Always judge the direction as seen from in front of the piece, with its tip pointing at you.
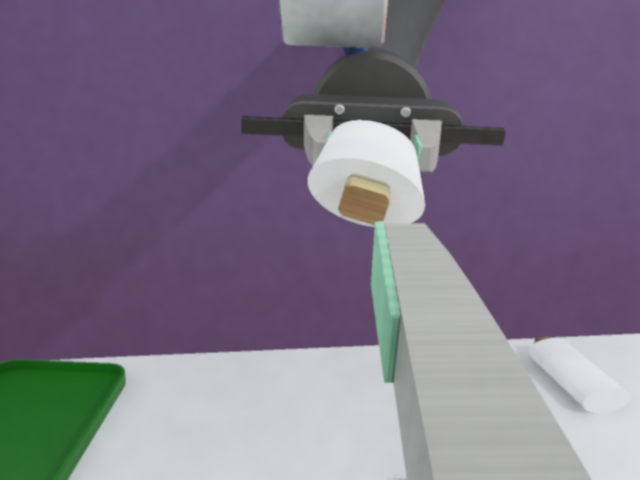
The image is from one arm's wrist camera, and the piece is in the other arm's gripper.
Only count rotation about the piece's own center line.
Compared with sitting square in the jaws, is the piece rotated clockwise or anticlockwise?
Clockwise
